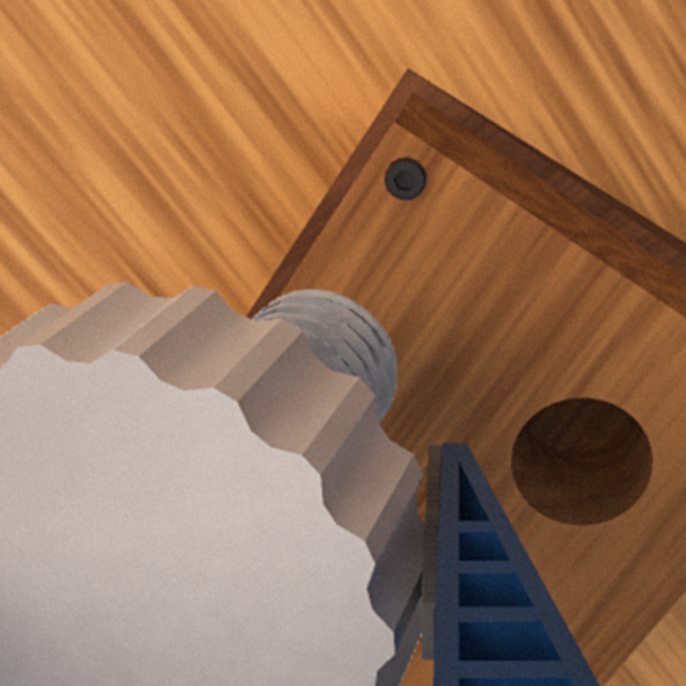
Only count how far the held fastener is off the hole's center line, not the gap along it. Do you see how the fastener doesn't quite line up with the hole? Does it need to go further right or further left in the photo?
It needs to go further right.
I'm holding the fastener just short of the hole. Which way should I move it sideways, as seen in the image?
Right.
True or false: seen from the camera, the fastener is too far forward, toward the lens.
True
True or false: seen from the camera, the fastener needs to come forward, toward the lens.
False
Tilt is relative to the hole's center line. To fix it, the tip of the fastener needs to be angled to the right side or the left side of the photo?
It needs to be angled to the left side.
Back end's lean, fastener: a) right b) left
b
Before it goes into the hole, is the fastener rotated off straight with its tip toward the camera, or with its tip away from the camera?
It's rotated with its tip toward the camera.
